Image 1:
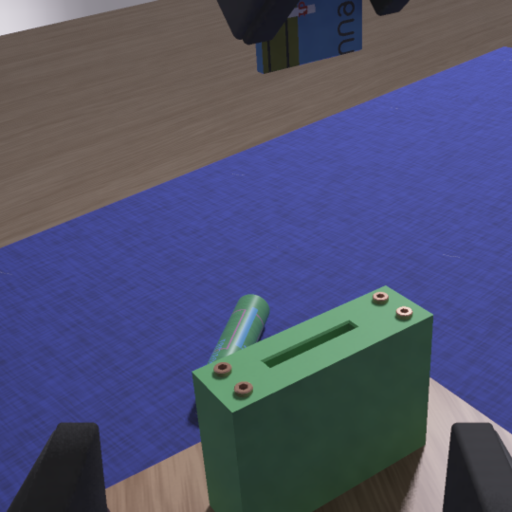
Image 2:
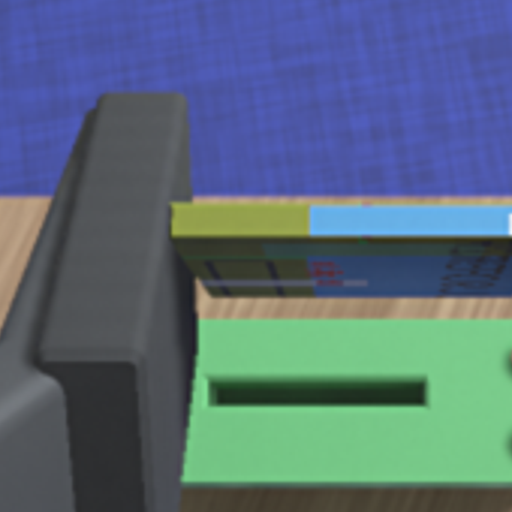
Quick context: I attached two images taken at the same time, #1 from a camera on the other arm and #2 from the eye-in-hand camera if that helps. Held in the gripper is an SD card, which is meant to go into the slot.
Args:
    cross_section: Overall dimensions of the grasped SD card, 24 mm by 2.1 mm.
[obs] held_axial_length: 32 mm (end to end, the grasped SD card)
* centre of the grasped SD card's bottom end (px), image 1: (311, 60)
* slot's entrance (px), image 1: (310, 343)
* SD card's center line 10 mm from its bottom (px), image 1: (309, 8)
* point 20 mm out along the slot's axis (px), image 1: (308, 268)
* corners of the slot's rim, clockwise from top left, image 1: (263, 360), (348, 321), (356, 326), (269, 366)
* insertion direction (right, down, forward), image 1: [0.05, 0.87, 0.49]
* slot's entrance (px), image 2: (315, 392)
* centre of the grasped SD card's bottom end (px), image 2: (362, 285)
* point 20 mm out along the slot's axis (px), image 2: (310, 379)
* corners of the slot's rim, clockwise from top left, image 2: (207, 380), (424, 380), (424, 405), (206, 405)
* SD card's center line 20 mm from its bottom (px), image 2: (361, 248)
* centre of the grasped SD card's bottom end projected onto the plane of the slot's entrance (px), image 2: (363, 355)
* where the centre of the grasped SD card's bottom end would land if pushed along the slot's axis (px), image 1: (319, 326)
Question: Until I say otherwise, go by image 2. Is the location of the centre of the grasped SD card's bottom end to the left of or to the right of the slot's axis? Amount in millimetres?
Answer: right, 5 mm
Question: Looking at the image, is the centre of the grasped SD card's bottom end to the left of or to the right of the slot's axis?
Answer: right
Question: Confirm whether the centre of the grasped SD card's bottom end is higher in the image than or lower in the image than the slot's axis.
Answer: higher
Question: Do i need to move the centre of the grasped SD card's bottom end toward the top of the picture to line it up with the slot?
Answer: no
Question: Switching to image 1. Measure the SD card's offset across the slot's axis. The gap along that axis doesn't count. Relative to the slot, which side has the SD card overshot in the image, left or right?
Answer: Right
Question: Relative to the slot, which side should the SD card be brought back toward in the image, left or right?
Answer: Left
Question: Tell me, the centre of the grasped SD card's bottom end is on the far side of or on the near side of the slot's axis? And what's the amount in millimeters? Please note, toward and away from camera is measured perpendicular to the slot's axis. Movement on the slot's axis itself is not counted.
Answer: far side, 6 mm
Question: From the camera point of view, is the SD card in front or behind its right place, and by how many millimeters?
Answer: Behind, 6 mm
